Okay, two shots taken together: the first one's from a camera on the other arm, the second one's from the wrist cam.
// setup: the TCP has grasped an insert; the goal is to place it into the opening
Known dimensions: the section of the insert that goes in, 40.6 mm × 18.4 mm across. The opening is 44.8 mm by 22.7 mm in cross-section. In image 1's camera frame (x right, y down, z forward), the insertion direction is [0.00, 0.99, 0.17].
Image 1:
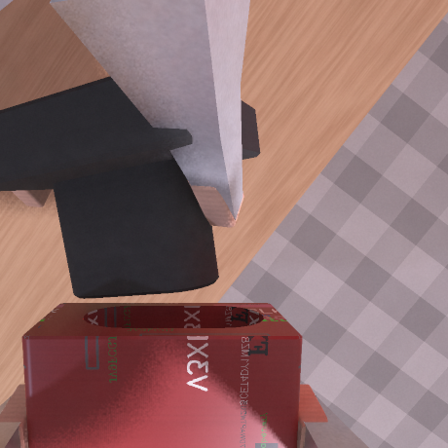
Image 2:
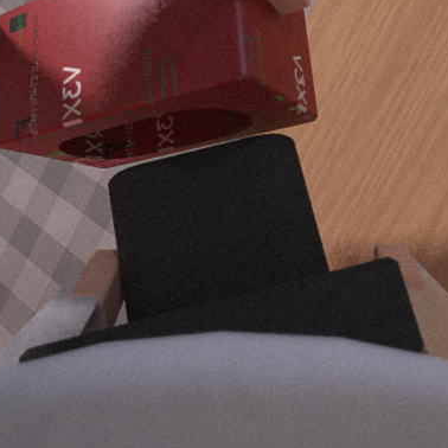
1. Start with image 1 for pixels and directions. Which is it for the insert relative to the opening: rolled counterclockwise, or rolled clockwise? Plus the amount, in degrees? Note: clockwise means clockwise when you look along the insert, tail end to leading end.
clockwise, 23°
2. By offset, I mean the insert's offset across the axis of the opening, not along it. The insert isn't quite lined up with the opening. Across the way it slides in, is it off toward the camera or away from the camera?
away
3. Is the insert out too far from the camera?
Yes
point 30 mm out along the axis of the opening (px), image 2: [160, 282]
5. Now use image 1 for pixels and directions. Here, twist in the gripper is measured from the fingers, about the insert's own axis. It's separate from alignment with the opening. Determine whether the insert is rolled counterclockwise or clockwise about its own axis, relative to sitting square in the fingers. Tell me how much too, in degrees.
counterclockwise, 4°
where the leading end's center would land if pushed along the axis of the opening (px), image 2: [200, 135]
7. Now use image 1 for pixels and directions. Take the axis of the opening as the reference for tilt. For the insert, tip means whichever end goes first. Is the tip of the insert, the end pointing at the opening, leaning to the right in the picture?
Yes
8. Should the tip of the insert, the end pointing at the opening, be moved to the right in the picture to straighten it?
No
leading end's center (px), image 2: [201, 161]
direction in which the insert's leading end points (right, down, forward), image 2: [-0.23, -0.91, 0.33]
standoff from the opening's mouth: 5.8 mm
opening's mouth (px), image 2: [153, 137]
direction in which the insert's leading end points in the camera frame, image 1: [0.15, 0.98, 0.16]
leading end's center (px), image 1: [144, 288]
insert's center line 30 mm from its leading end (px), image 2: [231, 304]
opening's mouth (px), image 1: [173, 315]
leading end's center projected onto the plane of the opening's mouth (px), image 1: [144, 309]
